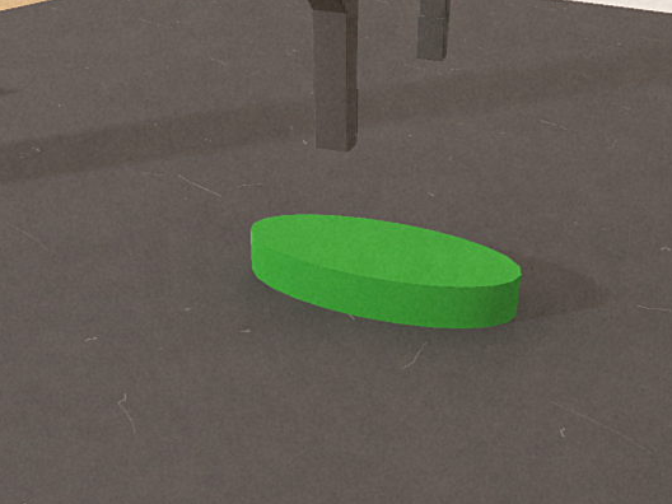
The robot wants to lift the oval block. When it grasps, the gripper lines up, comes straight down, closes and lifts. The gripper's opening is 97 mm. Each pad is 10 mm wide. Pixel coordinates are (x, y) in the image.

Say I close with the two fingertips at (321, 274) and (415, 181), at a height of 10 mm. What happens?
A finger hits the oval block on the way in.
